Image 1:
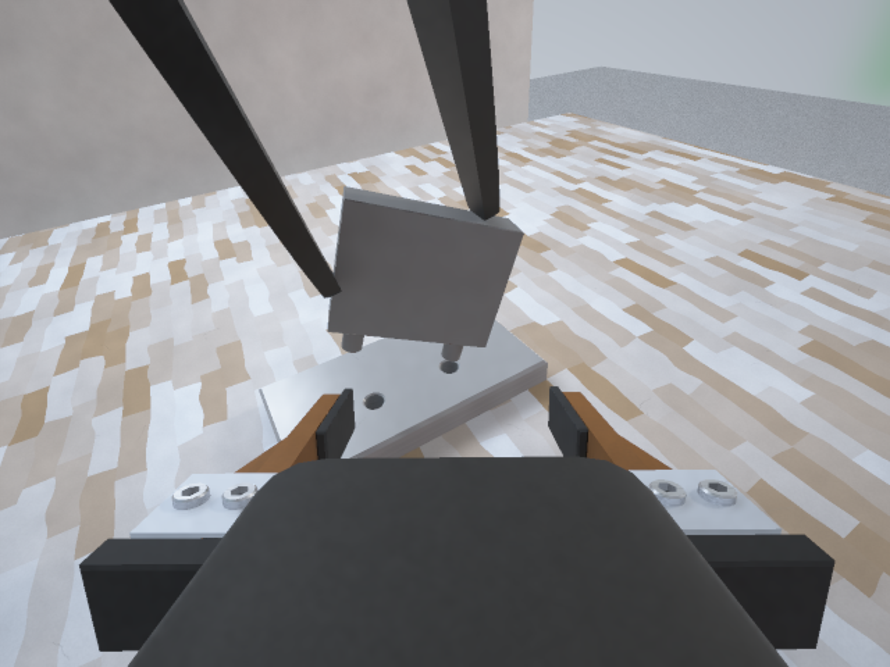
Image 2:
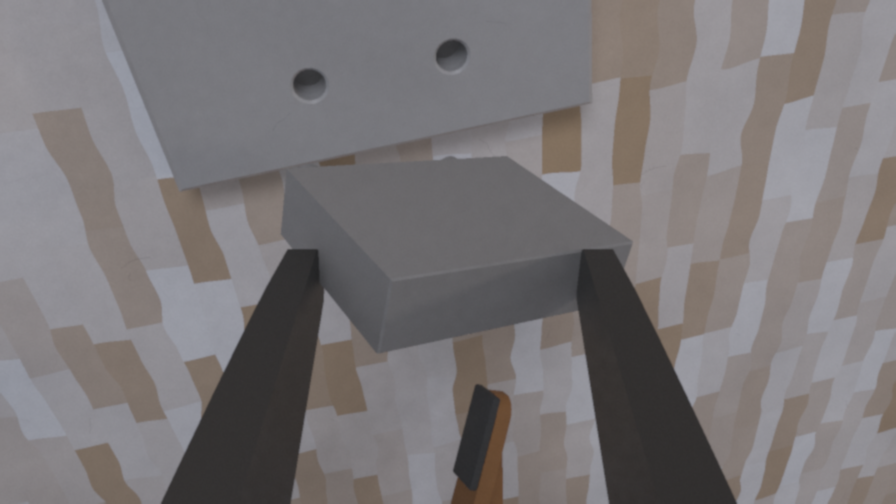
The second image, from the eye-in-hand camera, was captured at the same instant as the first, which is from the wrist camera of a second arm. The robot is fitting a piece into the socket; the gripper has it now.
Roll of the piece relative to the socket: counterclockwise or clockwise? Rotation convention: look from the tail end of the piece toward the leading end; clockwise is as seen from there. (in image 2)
clockwise
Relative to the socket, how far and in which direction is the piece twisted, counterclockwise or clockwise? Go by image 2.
It's twisted 20° clockwise.
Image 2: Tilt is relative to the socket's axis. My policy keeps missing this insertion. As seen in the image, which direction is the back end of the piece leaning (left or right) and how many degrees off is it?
Right, 20 degrees
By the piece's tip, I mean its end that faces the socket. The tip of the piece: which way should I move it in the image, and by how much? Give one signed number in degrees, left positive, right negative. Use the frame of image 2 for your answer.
-20°
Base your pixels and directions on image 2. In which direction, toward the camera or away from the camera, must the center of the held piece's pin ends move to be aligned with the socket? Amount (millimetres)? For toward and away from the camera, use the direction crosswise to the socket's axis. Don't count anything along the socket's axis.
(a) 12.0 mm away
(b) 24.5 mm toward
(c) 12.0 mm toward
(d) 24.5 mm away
c
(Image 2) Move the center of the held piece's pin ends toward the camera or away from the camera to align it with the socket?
toward
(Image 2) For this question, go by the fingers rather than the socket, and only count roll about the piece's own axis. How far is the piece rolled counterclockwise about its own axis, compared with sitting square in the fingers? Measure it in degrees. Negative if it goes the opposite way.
-13
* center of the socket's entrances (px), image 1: (413, 382)
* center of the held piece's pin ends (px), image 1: (402, 352)
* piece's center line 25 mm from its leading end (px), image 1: (414, 298)
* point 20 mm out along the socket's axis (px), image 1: (408, 351)
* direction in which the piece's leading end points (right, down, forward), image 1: [-0.24, 0.84, 0.48]
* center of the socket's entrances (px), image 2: (381, 71)
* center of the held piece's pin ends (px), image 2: (380, 173)
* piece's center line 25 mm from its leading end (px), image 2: (429, 217)
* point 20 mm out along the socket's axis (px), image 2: (392, 101)
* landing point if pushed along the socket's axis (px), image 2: (364, 117)
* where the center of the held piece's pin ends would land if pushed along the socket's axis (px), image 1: (411, 406)
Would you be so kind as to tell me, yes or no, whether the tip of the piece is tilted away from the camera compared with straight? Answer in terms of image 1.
No
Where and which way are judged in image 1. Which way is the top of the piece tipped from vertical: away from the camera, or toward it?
away
